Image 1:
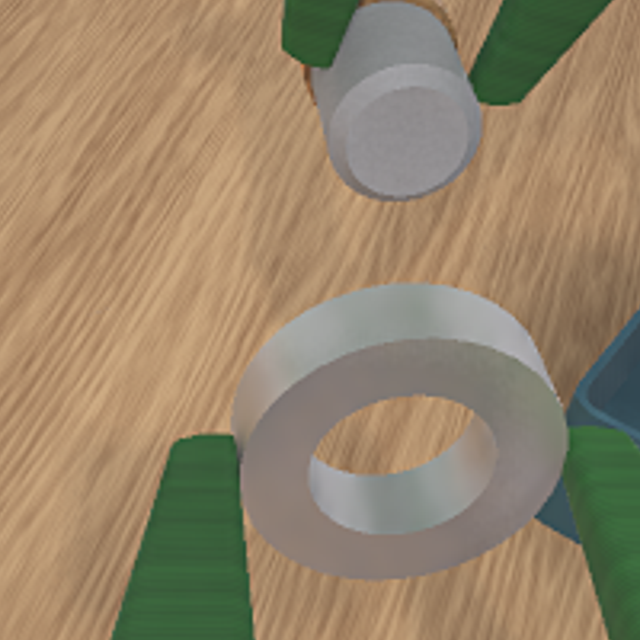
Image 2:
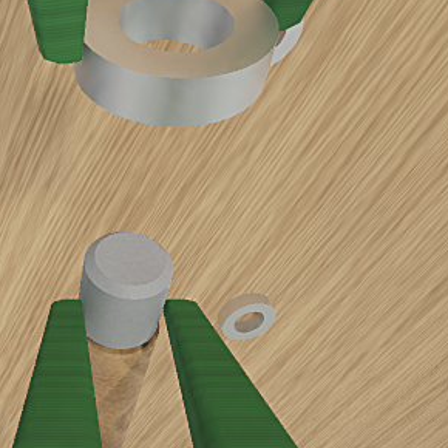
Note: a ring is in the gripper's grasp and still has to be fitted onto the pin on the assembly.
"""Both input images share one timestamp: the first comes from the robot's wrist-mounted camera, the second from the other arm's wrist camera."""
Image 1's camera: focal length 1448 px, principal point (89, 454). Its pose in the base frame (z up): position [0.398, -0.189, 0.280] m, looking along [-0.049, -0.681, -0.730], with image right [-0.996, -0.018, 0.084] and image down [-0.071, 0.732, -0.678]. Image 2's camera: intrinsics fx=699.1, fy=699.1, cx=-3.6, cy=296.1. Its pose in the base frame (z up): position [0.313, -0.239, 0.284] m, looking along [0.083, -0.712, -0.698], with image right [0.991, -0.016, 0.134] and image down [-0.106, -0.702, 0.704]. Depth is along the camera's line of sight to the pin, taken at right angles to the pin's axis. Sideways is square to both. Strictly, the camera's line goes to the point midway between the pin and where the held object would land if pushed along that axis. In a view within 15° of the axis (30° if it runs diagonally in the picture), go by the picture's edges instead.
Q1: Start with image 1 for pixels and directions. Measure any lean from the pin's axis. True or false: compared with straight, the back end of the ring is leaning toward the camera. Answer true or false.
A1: false
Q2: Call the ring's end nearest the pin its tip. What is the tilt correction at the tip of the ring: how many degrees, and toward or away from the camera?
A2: 2.1° away from the camera
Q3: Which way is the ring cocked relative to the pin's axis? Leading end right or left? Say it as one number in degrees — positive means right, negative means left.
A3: -1.3
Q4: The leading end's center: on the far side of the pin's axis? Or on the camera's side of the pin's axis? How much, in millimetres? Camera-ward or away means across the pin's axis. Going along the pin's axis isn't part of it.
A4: far side, 10.2 mm
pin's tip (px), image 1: (407, 143)
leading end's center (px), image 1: (385, 409)
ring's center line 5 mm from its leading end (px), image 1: (394, 439)
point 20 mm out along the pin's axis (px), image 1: (435, 230)
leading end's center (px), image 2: (167, 69)
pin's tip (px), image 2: (130, 258)
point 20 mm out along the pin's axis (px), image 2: (146, 187)
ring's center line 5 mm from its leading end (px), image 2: (171, 44)
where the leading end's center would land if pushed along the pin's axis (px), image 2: (136, 209)
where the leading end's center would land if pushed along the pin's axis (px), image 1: (344, 236)
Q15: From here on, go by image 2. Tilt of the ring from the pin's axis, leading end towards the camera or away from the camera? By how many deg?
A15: towards, 0.4°
